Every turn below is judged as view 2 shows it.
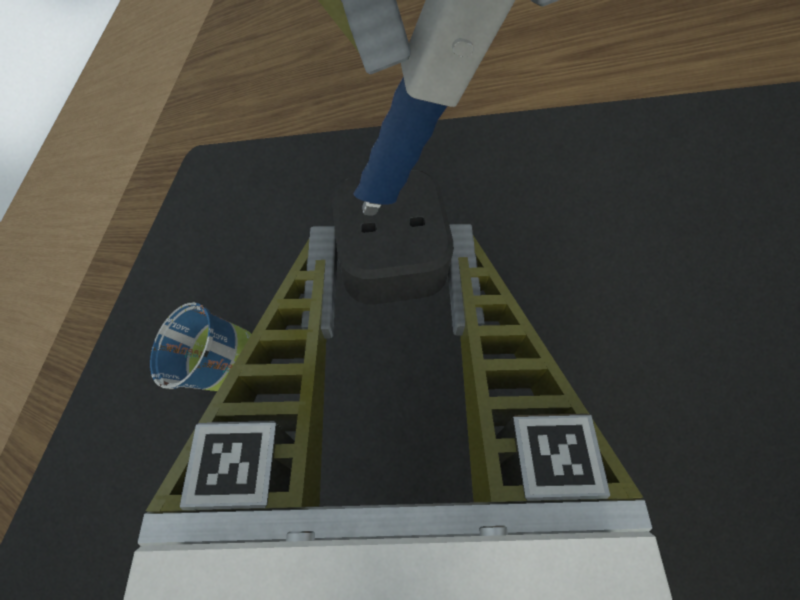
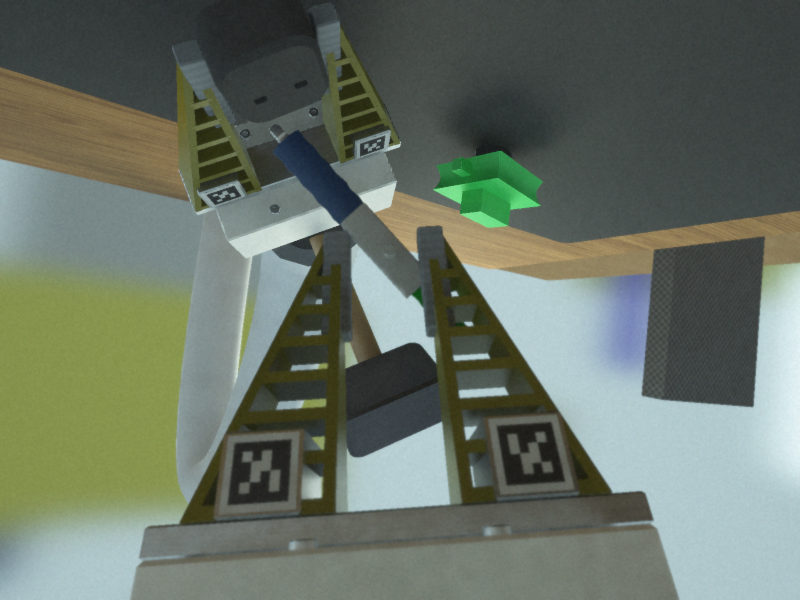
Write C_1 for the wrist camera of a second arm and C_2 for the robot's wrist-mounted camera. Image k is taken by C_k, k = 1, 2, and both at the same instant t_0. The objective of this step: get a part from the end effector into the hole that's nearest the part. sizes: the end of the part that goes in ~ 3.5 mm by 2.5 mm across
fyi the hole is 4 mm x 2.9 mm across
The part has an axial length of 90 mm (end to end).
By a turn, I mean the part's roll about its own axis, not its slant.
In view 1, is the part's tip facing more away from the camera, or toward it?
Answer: Away

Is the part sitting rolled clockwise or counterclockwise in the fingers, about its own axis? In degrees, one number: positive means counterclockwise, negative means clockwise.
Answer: 0

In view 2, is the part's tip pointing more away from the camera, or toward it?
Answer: Away
